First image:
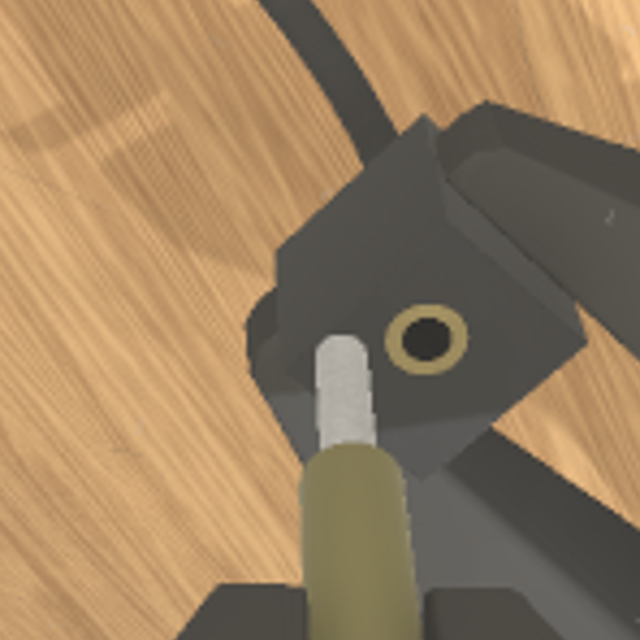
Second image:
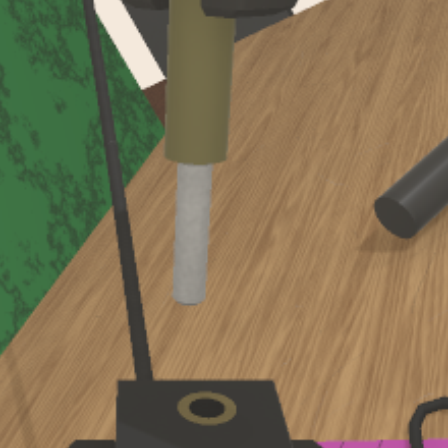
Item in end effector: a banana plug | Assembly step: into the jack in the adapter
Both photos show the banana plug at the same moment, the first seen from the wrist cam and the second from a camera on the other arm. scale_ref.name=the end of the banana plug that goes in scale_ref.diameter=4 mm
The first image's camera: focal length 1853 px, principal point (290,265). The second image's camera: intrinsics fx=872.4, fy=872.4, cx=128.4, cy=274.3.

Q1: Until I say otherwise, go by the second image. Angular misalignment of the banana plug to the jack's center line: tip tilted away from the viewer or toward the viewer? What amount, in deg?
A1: Toward, 3 deg
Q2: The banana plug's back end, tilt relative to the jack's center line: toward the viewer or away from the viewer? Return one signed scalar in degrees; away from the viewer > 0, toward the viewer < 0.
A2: 3
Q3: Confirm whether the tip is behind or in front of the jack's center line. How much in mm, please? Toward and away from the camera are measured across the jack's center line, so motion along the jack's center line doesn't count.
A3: Behind, 9 mm
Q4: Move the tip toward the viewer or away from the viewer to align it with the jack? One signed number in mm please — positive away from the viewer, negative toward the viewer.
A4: -9
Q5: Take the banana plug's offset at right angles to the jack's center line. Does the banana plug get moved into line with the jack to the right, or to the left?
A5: right
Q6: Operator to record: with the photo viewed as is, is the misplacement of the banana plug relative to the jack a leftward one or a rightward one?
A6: Leftward
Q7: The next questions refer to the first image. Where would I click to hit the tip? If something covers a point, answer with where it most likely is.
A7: (340,353)
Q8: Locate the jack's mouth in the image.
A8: (426,339)
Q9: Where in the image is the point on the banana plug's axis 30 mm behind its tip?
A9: (359,595)
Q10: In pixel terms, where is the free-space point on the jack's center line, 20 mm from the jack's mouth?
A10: (453,485)
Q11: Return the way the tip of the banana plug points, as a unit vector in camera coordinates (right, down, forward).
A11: [-0.02, -0.46, 0.89]
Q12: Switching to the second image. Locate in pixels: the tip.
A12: (188,301)
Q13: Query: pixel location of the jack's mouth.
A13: (206,408)
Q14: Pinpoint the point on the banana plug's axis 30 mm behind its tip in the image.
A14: (200,49)
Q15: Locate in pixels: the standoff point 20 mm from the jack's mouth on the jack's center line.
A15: (213,250)
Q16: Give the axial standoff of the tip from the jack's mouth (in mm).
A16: 9 mm
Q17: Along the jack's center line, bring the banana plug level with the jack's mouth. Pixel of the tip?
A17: (186,368)
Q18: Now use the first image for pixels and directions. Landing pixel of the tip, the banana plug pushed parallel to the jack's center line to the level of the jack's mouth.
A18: (333,289)
